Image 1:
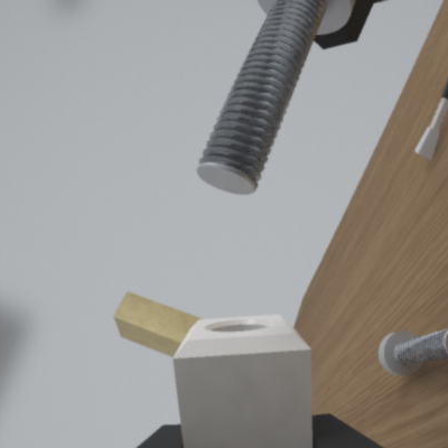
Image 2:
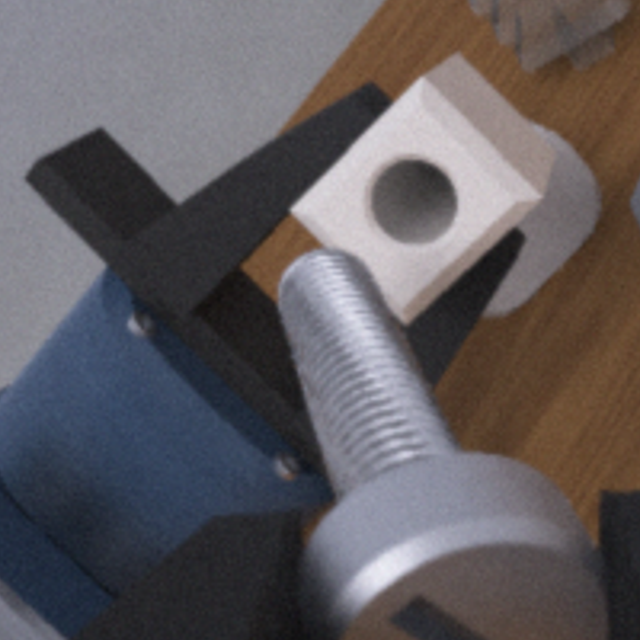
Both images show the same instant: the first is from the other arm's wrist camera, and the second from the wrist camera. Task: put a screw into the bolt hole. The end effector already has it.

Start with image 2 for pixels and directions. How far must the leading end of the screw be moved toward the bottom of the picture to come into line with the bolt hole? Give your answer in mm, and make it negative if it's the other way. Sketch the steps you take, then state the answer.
Tip at [326, 292], bolt hole at [412, 204]
Gap along the axis ≈ 27.8 mm
Pushed straight in, it lands at [374, 233]
Its miss has a component of 30.0 px toward the bottom of the picture
Scale that way ≈ 7.01 px/mm
Offset = 30.0 / 7.01 = 4.3 mm
Answer: -4.3
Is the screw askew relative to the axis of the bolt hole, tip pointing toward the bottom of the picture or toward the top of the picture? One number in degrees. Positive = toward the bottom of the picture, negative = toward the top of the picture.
-8
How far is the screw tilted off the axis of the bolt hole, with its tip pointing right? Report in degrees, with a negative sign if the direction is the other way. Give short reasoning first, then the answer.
Tip at [326, 292]
50 mm back along its center line: [434, 558]
If it were straight, that would be at [170, 489]
The difference has a component of 246.0 px right
At about 12.52 px/mm, that's 246.0 / 12.52 = 19.6 mm
Its back end leans asin(19.6 / 50) = 23° that way, so its tip points left
Answer: -23
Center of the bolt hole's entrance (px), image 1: [238, 325]
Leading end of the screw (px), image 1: [225, 181]
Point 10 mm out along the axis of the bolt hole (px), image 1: [235, 275]
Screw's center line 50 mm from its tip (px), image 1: [300, 7]
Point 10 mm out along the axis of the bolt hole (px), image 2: [399, 221]
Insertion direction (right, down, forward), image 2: [0.12, -0.31, 0.94]
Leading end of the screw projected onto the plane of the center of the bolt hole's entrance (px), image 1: [234, 331]
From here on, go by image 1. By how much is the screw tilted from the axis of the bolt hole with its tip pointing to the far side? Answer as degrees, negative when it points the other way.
-11
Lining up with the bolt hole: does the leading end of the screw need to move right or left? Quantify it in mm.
Right, 0.9 mm
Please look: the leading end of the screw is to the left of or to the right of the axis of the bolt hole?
Left
